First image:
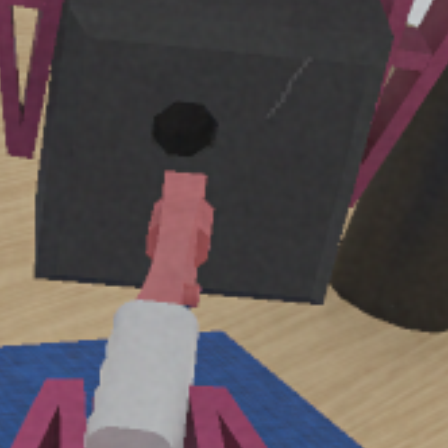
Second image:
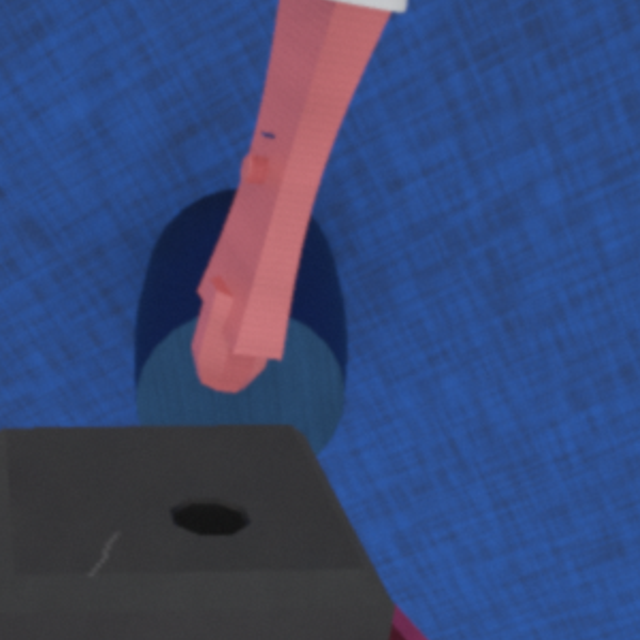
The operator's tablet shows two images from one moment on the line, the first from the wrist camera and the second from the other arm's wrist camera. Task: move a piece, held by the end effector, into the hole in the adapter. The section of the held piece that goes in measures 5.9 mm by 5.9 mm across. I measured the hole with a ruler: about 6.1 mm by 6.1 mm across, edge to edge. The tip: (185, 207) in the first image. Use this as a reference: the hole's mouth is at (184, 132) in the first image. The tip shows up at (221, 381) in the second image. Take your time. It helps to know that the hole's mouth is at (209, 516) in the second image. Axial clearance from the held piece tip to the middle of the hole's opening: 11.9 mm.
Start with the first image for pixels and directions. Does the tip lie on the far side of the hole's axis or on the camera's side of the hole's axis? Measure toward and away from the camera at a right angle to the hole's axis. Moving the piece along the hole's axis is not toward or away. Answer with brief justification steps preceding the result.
The first image: tip at (185, 207), hole at (184, 132)
The second image: tip at (221, 381), hole at (209, 516)
Let g be the gap along the axis, d the offset away from the first image's camera, and s the offset to the right in the first image
s ≈ -0.9 mm
In the first image it looks 7.4 mm out along the axis: 0.47 g + 0.88 d = 7.4
In the second image it looks 11.5 mm out along the axis: 0.88 g + 0.42 d - 0.22 s = 11.5
Solving: g = 11.9 mm, d = 2.1 mm
Answer: far side
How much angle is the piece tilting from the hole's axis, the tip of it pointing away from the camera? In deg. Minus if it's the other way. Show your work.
Tip at (185, 207)
30 mm back along its center line: (153, 363)
If it were straight, that would be at (207, 386)
The difference has a component of 26.9 px towards the camera
At about 9.32 px/mm, that's 26.9 / 9.32 = 2.9 mm
Its rear end leans asin(2.9 / 30) = 6° that way, so its tip points away from the camera
Answer: 6
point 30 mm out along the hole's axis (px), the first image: (205, 289)
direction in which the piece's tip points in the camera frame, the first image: [0.18, -0.57, 0.80]
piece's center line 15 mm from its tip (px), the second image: (271, 207)
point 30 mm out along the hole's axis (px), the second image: (244, 167)
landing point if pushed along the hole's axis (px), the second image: (209, 504)
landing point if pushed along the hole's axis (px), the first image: (178, 150)
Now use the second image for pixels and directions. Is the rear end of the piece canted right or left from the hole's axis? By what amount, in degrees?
10° right
